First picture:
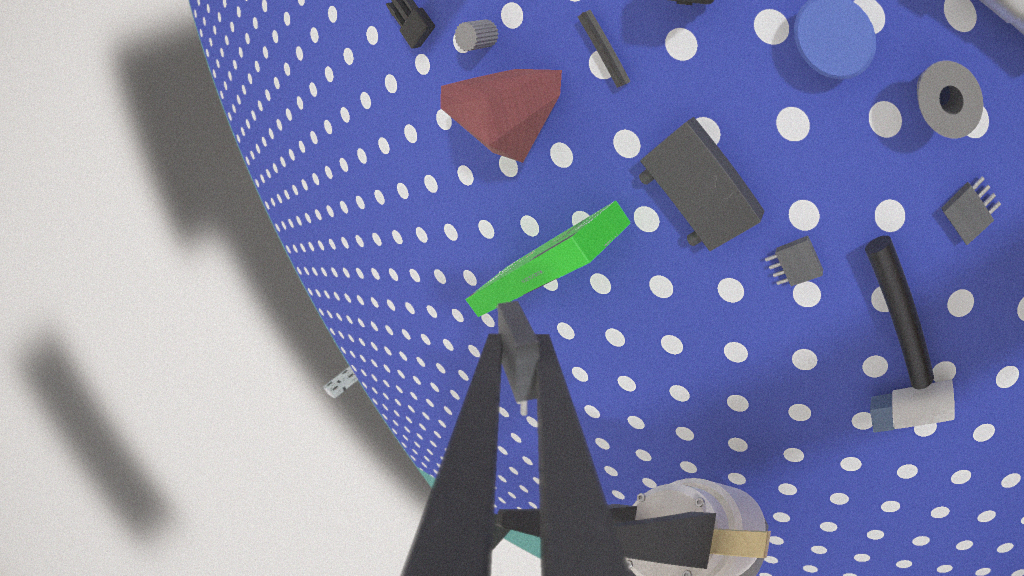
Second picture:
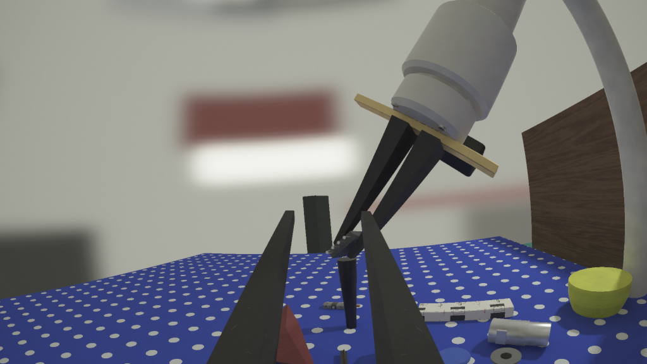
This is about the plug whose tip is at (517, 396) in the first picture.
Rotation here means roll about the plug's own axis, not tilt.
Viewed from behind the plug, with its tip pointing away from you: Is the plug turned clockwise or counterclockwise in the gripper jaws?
Counterclockwise
